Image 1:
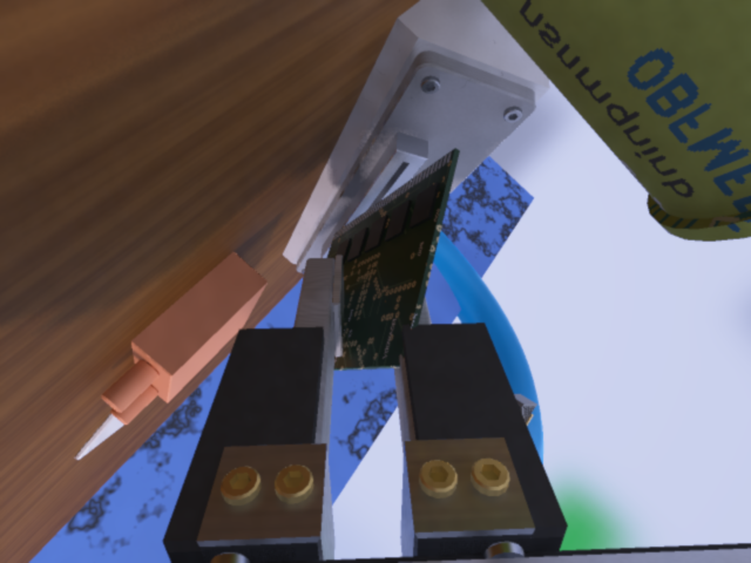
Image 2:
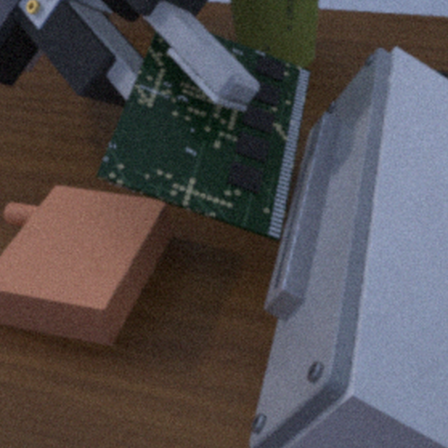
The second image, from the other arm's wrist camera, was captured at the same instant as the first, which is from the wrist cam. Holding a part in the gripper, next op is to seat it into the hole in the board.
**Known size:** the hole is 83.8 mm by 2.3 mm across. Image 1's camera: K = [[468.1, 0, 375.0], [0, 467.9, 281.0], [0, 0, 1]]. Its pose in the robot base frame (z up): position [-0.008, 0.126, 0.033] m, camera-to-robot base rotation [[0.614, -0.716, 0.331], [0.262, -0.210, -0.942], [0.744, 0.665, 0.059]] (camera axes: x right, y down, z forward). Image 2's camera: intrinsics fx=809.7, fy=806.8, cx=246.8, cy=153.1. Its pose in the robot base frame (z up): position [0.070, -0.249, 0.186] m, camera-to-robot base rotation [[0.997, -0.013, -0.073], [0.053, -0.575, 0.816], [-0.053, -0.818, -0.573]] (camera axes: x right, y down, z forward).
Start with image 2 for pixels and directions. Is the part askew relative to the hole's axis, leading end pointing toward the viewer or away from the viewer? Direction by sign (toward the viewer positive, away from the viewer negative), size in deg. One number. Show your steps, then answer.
If it were straight, the part would be seen about 79° from end-on
It's seen about 80° from end-on
Its back end leans 80 - 79 = 1° away from the viewer, so its leading end points toward the viewer
Final answer: +1
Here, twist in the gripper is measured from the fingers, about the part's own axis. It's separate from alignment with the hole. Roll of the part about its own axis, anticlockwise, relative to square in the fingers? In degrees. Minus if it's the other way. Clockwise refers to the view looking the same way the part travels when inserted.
-27
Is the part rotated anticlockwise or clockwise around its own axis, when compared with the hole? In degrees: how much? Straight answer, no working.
8 degrees clockwise
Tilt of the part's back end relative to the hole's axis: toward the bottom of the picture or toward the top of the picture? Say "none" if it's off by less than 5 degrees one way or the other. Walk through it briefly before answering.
Leading end at (296, 147)
50 mm back along its center line: (159, 97)
If it were straight, that would be at (171, 72)
The difference has a component of 27.5 px toward the bottom of the picture
At about 2.96 px/mm, that's 27.5 / 2.96 = 9.3 mm
Its back end leans asin(9.3 / 50) = 11° that way, so its leading end points toward the top of the picture
Final answer: down
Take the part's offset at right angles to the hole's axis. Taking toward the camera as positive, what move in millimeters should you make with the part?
20.6 mm
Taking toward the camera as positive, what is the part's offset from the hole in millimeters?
-20.6 mm
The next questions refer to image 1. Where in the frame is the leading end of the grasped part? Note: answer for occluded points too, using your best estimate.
(383, 200)
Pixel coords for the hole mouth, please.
(362, 220)
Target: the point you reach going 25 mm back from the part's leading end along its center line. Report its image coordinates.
(364, 266)
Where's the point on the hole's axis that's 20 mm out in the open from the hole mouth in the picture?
(358, 266)
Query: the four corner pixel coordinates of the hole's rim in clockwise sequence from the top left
(401, 163), (408, 165), (336, 257), (332, 256)
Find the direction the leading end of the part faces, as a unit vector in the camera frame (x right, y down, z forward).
[0.26, -0.91, 0.33]
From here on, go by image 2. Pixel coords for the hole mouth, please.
(298, 197)
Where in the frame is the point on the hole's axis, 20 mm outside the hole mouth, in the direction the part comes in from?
(245, 166)
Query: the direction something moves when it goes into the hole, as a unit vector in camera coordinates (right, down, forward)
[0.85, 0.51, 0.15]
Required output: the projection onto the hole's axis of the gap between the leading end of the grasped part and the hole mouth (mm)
4.9
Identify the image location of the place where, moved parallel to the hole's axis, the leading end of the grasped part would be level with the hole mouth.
(308, 154)
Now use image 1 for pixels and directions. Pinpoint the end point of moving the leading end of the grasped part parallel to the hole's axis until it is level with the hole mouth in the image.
(384, 188)
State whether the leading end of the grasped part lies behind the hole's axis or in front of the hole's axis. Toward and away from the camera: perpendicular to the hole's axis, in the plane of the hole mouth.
in front
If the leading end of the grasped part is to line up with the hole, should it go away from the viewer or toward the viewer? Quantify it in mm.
23.9 mm away
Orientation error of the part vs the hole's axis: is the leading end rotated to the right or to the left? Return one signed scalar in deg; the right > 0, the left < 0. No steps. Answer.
+11
